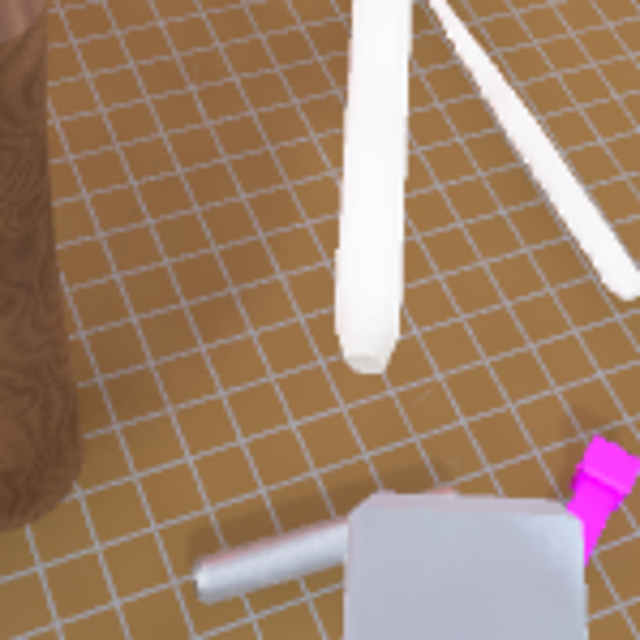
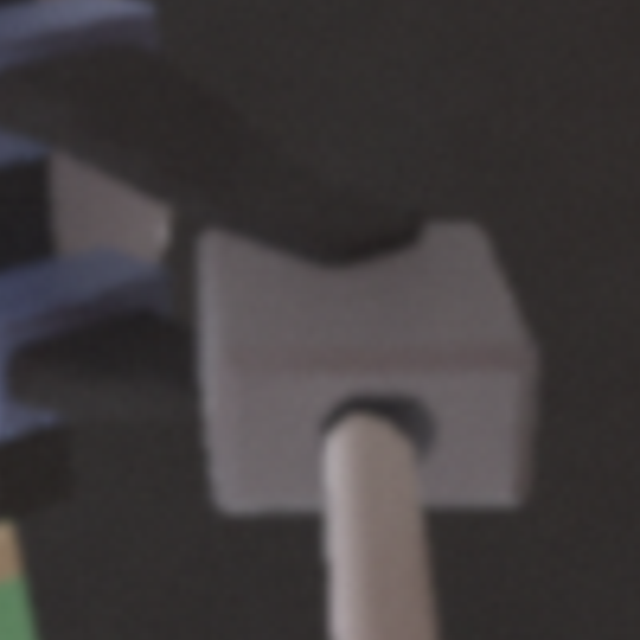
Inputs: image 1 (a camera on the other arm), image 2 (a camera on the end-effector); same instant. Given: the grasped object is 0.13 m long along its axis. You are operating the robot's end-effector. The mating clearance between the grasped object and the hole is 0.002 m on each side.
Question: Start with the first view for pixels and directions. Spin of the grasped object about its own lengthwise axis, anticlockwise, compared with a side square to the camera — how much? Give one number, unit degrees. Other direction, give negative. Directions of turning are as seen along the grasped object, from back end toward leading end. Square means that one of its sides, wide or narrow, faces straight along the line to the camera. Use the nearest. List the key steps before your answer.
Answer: Across its leading end, its midline runs from (349, 365) to (380, 362)
Square to the camera, that would run from (348, 363) to (381, 365)
So it's rolled about 22° clockwise
Answer: -22
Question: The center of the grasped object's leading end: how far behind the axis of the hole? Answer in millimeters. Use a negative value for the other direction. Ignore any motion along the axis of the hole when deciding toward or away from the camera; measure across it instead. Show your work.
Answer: The first view: leading end at (365, 364), hole at (456, 558)
The second view: leading end at (368, 433), hole at (378, 433)
Let g be the gap along the axis, d the offset away from the first view's camera, and s the offset to the right in the first view
s ≈ -9.2 mm
In the first view it looks 17.9 mm out along the axis: 0.94 g - 0.33 d - 0.01 s = 17.9
In the second view it looks -1.0 mm across the axis (right is positive): 0.97 d - 0.24 s = -1.0
Solving: g = 17.8 mm, d = -3.3 mm
Answer: -3.3
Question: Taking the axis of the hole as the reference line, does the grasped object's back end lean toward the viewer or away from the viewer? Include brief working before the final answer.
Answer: Leading end at (365, 364)
30 mm back along its center line: (377, 108)
If it were straight, that would be at (376, 119)
The difference has a component of 12.1 px toward the viewer
At about 5.34 px/mm, that's 12.1 / 5.34 = 2.3 mm
Its back end leans asin(2.3 / 30) = 4° that way, so its leading end points away from the viewer
Answer: Toward
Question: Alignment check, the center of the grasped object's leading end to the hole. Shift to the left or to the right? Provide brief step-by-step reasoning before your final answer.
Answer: Leading end at (365, 364), hole at (456, 558)
Gap along the axis ≈ 17.8 mm
Pushed straight in, it lands at (356, 540)
Its miss has a component of 100.5 px to the left
Scale that way ≈ 10.87 px/mm
Offset = 100.5 / 10.87 = 9.2 mm
Answer: Right
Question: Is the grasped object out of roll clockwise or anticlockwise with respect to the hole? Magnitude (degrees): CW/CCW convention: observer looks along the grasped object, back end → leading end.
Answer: 19 deg clockwise
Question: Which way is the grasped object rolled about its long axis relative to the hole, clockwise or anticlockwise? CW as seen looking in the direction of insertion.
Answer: Clockwise
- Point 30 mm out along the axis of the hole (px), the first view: (458, 276)
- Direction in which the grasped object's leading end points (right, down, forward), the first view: [-0.07, 0.84, -0.54]
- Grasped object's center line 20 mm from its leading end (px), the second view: (377, 538)
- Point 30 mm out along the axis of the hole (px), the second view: (417, 582)
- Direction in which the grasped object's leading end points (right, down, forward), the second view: [0.01, -0.33, 0.94]
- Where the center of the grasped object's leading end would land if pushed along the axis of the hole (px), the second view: (348, 355)
